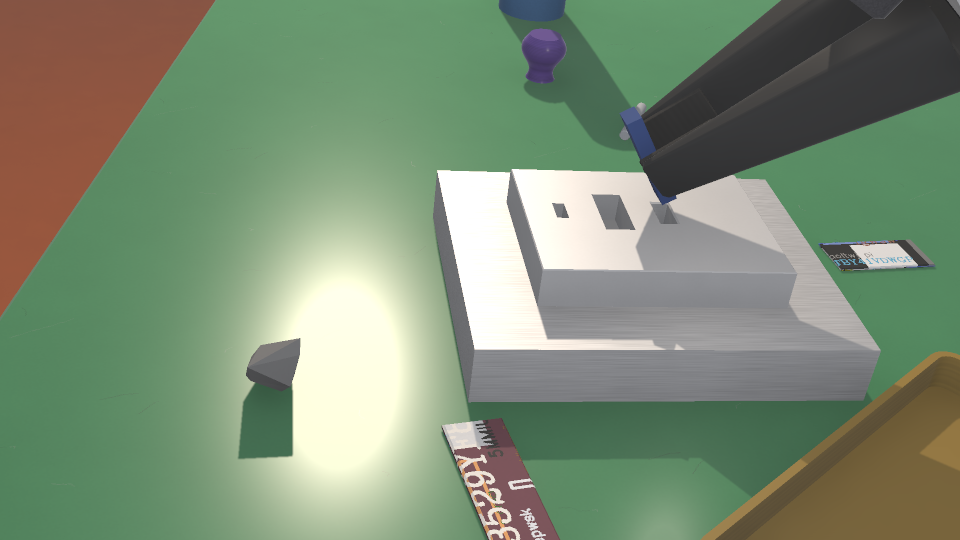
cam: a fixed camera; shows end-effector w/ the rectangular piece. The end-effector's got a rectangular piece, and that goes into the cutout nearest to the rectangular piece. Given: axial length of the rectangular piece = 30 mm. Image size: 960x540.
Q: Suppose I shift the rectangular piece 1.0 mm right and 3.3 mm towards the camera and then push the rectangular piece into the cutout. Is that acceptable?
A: No. Swing the rectangular piece's tail end 32° right, pivoting on its tip. Then make that move, and slide it straight in.
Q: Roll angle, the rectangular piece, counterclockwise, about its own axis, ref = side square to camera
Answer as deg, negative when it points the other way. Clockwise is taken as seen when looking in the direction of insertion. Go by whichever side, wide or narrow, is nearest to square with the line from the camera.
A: 3
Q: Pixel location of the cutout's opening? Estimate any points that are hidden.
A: (664, 212)
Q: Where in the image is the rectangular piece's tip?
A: (665, 194)
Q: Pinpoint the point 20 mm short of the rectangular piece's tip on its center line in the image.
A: (642, 142)
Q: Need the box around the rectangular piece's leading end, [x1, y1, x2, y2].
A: [654, 184, 677, 205]
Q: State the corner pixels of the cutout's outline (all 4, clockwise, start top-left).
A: (651, 202), (667, 202), (678, 223), (661, 223)
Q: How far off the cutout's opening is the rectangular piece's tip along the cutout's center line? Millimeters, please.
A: 4.7 mm
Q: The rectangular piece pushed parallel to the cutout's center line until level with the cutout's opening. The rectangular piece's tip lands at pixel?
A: (662, 207)
